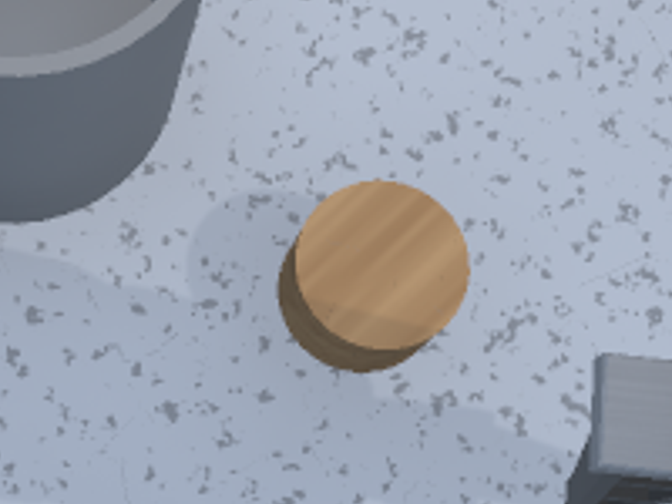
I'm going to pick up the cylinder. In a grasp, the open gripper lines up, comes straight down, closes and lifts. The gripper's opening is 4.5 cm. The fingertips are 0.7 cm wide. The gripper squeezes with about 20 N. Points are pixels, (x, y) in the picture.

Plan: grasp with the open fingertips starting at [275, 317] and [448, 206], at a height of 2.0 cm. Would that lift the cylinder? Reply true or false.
true
